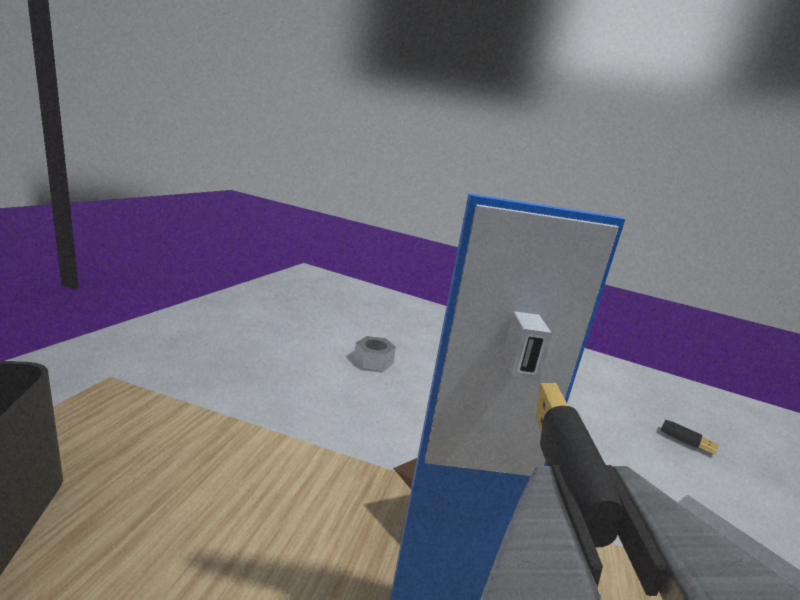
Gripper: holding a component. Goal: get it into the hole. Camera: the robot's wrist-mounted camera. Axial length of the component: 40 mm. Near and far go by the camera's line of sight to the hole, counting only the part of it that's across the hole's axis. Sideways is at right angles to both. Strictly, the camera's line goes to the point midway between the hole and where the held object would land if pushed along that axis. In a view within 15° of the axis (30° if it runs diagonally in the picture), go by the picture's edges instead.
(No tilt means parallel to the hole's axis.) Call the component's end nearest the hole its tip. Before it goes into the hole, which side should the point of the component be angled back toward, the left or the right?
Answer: It should be angled back toward the left.
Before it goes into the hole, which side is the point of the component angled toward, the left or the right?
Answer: It's angled toward the right.
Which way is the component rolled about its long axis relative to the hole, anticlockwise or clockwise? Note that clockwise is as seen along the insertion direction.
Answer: Anticlockwise
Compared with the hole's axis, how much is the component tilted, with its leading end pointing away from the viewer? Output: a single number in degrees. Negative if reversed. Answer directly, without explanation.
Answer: -3
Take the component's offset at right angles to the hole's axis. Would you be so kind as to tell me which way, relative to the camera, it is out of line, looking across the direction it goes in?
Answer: Away from the camera
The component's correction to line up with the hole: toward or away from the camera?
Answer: Toward
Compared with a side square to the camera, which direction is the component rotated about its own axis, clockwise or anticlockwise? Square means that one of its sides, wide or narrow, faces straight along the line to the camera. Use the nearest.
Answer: Clockwise
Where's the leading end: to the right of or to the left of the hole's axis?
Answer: Left
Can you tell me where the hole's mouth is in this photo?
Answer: (531, 354)
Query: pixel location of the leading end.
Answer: (545, 400)
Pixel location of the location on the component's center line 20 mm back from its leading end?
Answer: (568, 451)
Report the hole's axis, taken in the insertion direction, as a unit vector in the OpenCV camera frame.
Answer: [0.00, -0.35, 0.94]
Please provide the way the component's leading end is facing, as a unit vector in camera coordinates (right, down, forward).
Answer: [0.00, -0.40, 0.92]
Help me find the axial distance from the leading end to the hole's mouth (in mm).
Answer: 19.5 mm
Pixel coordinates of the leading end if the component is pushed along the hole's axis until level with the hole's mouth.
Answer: (528, 365)
